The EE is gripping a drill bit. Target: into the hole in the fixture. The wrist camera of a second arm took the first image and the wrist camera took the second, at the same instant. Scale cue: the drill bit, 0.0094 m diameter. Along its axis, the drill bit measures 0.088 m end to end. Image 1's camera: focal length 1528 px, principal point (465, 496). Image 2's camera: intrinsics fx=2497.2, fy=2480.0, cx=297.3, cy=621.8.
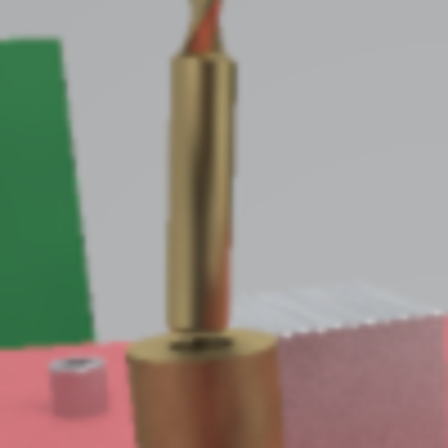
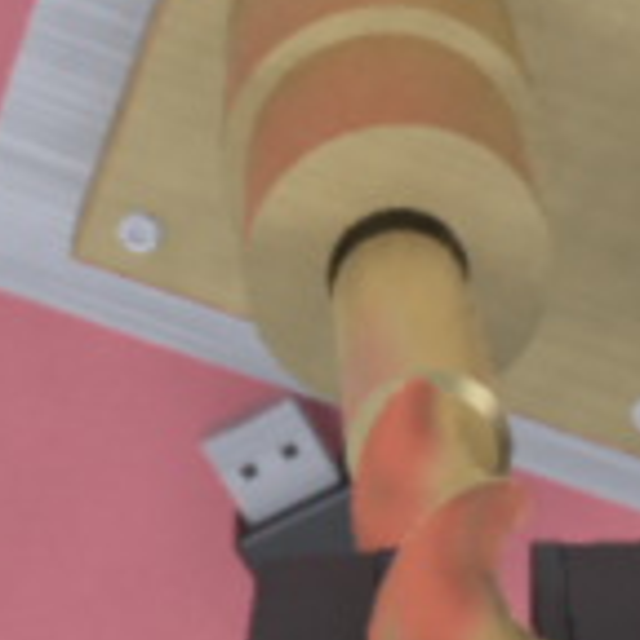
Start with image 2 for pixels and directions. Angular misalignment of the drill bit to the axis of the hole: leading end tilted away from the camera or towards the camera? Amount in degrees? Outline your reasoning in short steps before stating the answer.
If it were straight, the drill bit would be seen about 22° from end-on
It's seen about 13° from end-on
Its rear end leans 22 - 13 = 9° towards the camera, so its leading end points away from the camera
Answer: away, 9°
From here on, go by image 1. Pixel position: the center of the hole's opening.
(201, 344)
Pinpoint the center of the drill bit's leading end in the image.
(196, 332)
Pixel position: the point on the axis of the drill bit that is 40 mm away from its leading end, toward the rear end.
(204, 52)
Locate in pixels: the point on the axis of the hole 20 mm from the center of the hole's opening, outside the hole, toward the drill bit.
(189, 209)
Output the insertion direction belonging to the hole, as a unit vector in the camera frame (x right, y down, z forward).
[0.04, 0.95, 0.32]
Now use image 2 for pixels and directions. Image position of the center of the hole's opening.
(398, 274)
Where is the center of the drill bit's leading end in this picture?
(399, 293)
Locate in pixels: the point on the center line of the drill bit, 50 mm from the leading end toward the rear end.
(441, 511)
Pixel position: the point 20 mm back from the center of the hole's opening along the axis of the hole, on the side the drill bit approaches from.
(412, 387)
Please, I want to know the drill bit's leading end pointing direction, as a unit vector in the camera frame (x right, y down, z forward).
[-0.01, -0.35, 0.94]
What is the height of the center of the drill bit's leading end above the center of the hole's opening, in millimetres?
2.0 mm
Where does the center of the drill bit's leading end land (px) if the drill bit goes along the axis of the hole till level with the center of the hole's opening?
(397, 283)
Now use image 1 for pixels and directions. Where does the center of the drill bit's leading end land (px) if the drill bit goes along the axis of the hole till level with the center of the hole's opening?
(198, 345)
